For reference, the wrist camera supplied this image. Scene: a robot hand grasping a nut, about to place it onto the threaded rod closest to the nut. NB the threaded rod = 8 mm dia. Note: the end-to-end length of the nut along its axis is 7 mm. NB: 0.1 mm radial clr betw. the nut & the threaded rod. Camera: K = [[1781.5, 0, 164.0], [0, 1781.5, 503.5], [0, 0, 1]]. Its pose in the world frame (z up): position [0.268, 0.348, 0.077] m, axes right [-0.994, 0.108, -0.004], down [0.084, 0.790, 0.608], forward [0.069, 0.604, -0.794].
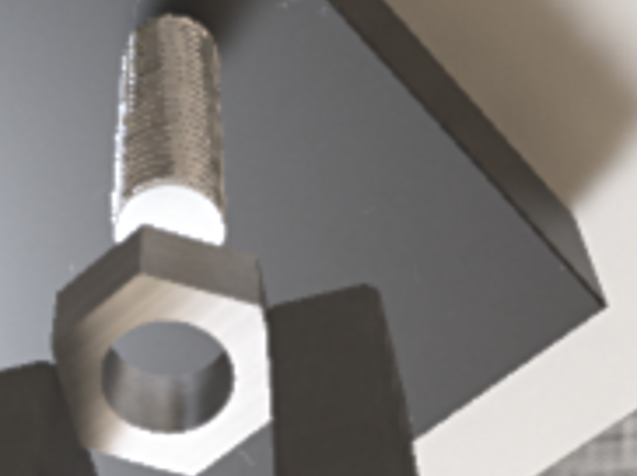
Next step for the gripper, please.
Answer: It's lined up and straight, so push it straight on.

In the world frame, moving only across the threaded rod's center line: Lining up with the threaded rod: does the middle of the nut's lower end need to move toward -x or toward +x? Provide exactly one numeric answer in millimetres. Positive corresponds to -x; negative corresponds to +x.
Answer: 0.0

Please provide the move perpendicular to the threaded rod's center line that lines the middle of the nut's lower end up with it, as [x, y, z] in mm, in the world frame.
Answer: [0.0, 0.1, 0.0]

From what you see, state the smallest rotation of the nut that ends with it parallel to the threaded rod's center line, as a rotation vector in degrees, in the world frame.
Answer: [-1, -1, 0]

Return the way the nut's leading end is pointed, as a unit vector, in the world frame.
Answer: [-0.01, 0.02, -1.00]

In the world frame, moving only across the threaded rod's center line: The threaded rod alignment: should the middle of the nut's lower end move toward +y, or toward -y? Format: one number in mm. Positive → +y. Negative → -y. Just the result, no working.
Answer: 0.1
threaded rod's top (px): [169, 233]
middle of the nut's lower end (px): [169, 321]
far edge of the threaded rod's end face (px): [169, 281]
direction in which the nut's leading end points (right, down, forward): [0.01, -0.59, 0.80]
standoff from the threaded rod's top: 11.6 mm
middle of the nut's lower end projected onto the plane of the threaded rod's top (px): [169, 232]
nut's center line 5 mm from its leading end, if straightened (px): [168, 364]
